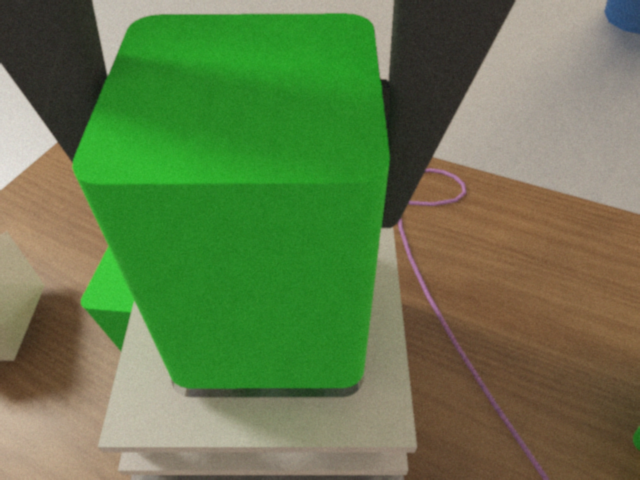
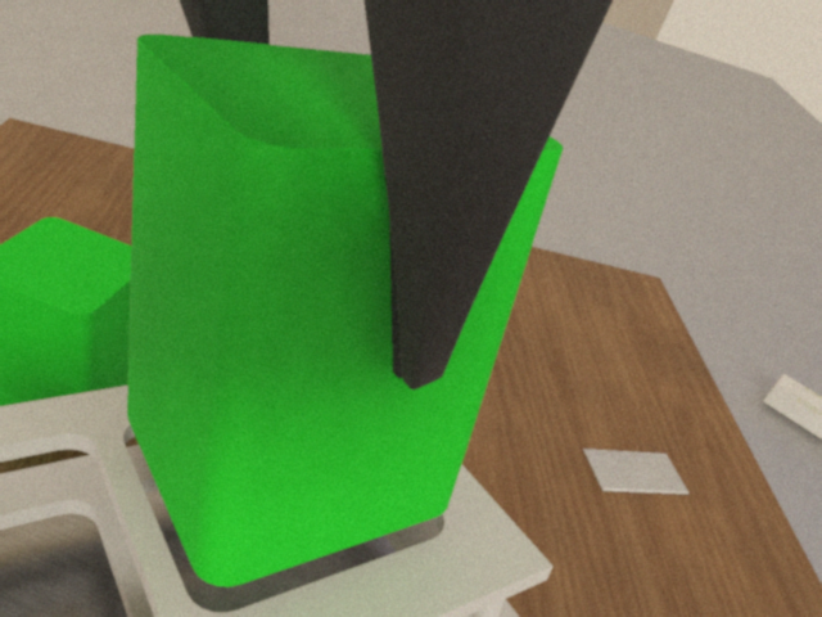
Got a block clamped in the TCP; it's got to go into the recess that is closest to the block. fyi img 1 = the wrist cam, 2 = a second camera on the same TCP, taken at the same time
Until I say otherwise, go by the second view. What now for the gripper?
It's lined up and straight, so guide it straight in.

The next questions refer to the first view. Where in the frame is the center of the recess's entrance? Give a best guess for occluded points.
(271, 313)

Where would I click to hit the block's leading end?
(271, 303)

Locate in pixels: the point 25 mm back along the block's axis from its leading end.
(262, 237)

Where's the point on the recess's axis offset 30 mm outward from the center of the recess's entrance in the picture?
(262, 235)

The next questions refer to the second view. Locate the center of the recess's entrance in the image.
(282, 475)

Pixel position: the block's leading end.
(286, 454)

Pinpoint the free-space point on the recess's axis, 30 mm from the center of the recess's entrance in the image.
(306, 329)

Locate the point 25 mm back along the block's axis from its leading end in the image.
(307, 331)

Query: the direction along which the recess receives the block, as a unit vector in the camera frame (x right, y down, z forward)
[-0.20, 0.86, 0.47]

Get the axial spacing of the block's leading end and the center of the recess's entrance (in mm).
4.5

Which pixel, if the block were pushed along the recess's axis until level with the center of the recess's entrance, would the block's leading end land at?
(283, 474)

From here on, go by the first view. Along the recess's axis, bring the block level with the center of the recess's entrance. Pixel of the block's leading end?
(272, 313)

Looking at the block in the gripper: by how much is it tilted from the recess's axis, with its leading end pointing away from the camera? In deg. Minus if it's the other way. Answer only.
0

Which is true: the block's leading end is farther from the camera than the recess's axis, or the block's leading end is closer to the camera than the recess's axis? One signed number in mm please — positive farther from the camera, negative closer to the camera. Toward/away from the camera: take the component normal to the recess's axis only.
-0.3
